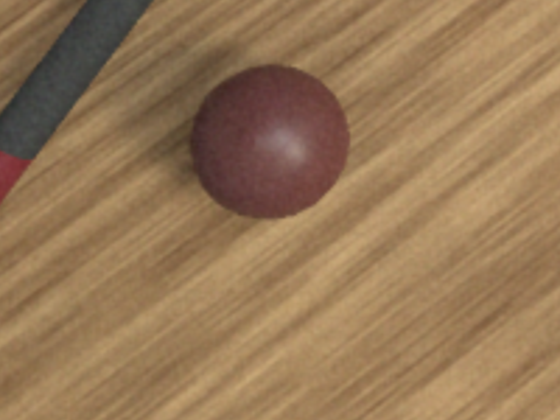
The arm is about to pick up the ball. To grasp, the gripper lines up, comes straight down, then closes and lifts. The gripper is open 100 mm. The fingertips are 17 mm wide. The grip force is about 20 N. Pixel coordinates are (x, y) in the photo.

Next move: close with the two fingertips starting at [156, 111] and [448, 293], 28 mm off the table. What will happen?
It's held firmly, and lifts cleanly.
